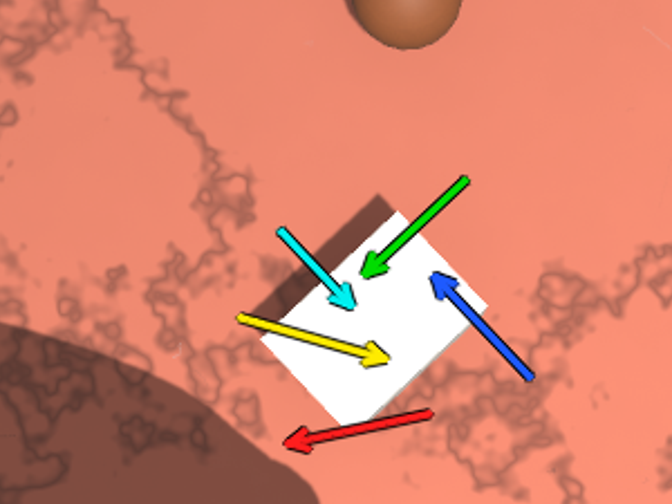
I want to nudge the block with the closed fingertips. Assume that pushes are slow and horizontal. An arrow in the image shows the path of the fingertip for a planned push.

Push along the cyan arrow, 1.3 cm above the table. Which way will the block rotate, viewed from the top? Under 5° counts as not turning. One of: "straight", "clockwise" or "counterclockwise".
straight
